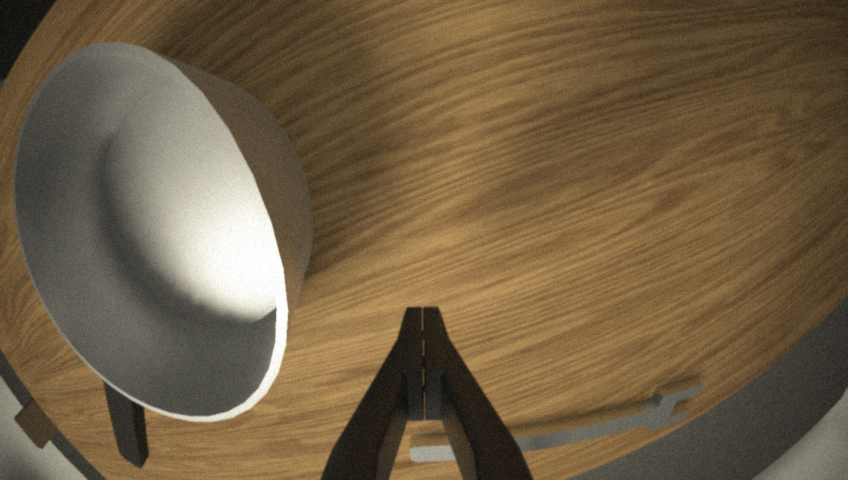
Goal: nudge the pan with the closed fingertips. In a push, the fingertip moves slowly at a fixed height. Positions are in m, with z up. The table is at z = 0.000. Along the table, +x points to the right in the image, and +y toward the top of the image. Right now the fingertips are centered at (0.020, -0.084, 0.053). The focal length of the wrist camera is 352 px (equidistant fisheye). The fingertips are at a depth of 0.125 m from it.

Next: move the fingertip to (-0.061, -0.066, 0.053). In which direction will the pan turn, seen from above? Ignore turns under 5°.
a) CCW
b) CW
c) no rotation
c

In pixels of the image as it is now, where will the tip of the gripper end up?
(211, 283)

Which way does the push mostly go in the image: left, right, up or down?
left
